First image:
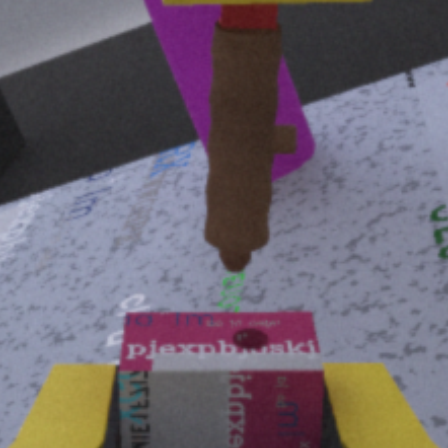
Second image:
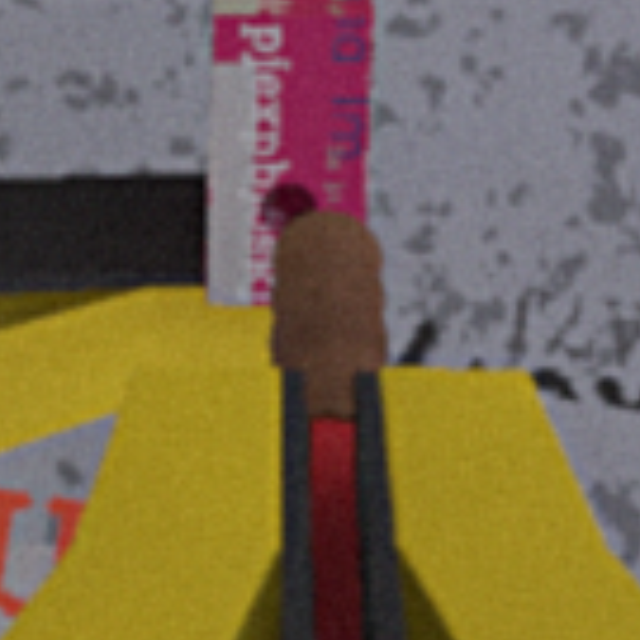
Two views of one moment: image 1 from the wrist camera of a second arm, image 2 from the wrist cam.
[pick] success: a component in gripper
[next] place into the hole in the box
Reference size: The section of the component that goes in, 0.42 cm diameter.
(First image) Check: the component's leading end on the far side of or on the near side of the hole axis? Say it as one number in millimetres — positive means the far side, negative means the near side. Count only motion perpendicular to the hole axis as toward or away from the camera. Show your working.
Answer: The first image: tip at [234, 267], hole at [250, 339]
The second image: tip at [326, 233], hole at [289, 209]
Let g be the gap along the axis, d the offset away from the first image's camera, and s the offset to the right in the first image
s ≈ -2.2 mm
In the first image it looks 8.9 mm out along the axis: 0.82 g + 0.57 d + 0.01 s = 8.9
In the second image it looks 2.8 mm across the axis (right is positive): 0.99 d - 0.1 s = 2.8
Solving: g = 9.1 mm, d = 2.6 mm
=> +2.6
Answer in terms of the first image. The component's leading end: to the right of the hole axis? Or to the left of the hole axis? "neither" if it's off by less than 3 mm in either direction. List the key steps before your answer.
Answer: Tip at [234, 267], hole at [250, 339]
Gap along the axis ≈ 9.0 mm
Pushed straight in, it lands at [234, 326]
Its miss has a component of 16.7 px left
Scale that way ≈ 7.68 px/mm
Offset = 16.7 / 7.68 = 2.2 mm
=> neither
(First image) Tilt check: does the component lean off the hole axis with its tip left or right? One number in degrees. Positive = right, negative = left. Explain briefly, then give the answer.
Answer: Tip at [234, 267]
30 mm back along its center line: [246, 45]
If it were straight, that would be at [237, 44]
The difference has a component of 9.9 px right
At about 8.51 px/mm, that's 9.9 / 8.51 = 1.2 mm
Its rear end leans asin(1.2 / 30) = 2° that way, so its tip points left
=> -2
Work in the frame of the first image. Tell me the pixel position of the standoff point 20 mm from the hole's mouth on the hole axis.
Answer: [253, 199]
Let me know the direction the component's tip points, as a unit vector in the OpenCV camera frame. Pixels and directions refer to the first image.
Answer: [-0.03, 0.93, 0.35]
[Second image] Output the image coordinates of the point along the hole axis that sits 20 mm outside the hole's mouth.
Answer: [291, 321]
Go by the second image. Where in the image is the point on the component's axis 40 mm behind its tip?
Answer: [332, 536]
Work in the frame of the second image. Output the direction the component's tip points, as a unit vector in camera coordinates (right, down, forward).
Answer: [0.04, -0.24, 0.97]
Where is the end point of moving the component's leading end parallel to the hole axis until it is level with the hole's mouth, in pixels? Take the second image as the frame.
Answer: [323, 187]
